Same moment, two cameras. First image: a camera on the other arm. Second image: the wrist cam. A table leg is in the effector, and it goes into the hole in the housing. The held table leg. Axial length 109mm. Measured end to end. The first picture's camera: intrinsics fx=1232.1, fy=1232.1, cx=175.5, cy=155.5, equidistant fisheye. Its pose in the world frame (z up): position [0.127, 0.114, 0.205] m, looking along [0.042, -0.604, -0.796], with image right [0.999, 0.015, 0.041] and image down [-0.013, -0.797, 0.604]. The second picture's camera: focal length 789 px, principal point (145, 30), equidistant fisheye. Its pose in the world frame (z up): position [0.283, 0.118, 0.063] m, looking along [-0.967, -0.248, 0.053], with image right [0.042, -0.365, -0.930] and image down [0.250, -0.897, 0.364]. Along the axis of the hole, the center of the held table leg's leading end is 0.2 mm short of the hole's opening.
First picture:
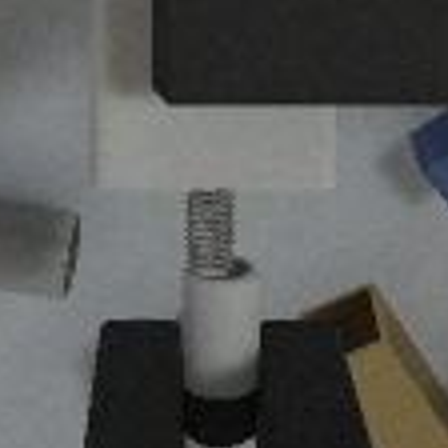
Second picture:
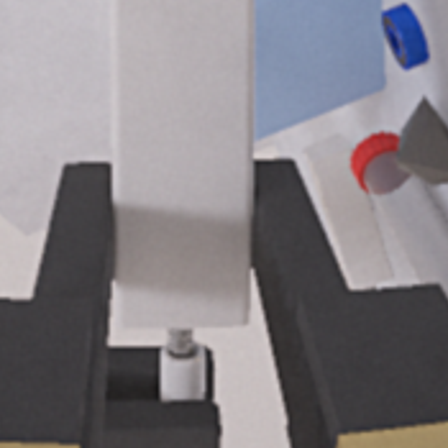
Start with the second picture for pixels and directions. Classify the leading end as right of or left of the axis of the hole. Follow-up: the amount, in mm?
Left, 0.6 mm
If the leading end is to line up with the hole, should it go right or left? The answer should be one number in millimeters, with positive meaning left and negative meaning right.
-0.6
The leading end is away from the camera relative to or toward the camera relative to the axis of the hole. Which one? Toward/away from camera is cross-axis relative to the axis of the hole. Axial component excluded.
Away
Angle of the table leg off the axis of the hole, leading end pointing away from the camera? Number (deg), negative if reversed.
0
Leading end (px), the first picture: (209, 268)
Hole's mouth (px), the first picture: (221, 267)
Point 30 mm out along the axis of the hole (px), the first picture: (224, 33)
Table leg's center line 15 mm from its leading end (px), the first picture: (210, 154)
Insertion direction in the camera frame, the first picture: [0.00, 0.96, 0.29]
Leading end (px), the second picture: (180, 345)
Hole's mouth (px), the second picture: (183, 350)
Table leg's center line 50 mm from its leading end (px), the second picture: (180, 146)
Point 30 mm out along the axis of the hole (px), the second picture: (183, 237)
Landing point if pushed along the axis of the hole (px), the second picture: (180, 346)
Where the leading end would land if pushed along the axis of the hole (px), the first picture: (209, 269)
